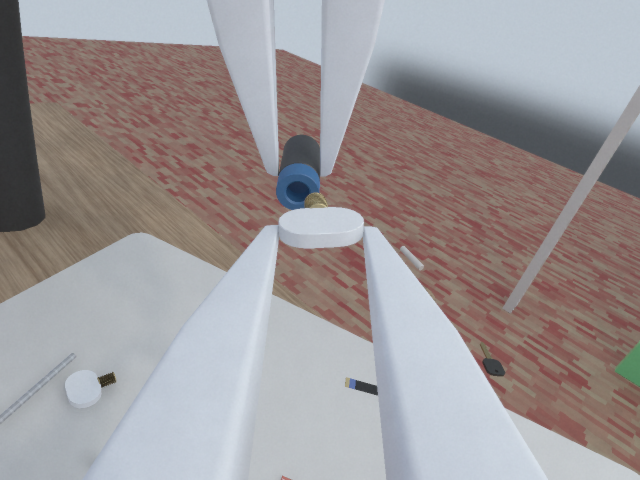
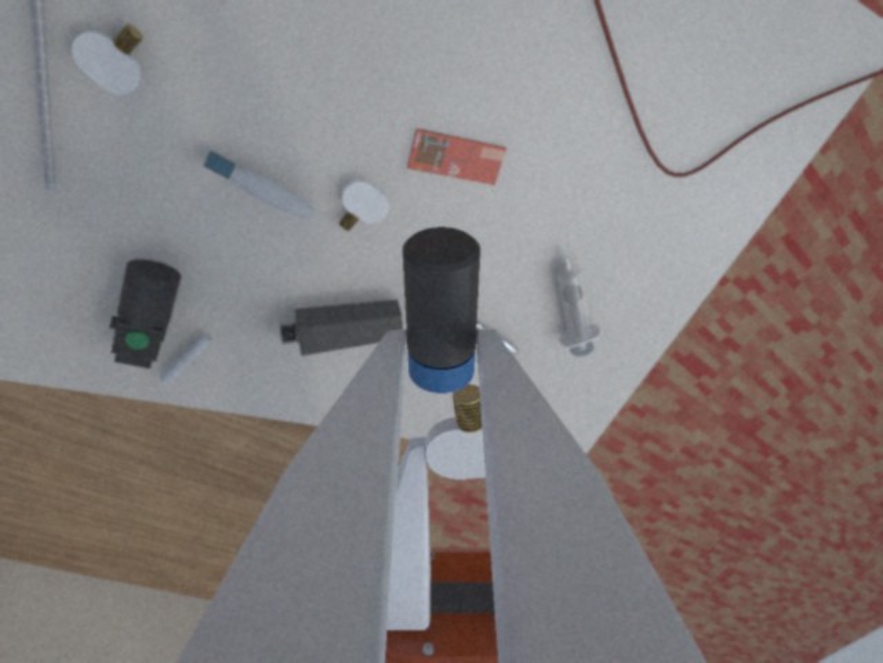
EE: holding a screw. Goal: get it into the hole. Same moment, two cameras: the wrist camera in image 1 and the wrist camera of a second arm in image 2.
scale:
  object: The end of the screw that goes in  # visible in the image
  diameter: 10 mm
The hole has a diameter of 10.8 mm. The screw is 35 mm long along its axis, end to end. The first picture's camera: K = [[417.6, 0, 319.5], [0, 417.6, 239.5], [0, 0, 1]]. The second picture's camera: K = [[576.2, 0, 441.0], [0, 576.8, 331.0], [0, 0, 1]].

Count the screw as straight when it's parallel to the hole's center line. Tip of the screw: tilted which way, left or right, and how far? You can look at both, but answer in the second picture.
7.1° to the left
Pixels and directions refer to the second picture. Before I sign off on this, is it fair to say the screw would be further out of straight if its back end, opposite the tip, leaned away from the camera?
No
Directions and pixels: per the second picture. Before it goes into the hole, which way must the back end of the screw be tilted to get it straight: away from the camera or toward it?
The back end must be tilted 8.1° away from the camera.
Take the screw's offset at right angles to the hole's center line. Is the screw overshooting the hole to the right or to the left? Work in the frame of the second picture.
right
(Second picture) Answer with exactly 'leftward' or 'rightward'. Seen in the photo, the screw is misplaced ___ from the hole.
rightward
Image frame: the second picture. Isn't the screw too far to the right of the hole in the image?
Yes
